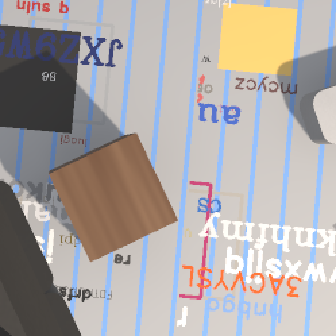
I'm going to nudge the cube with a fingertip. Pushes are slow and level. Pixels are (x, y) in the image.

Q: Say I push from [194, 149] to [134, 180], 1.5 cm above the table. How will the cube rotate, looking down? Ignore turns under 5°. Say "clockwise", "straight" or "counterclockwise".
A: straight
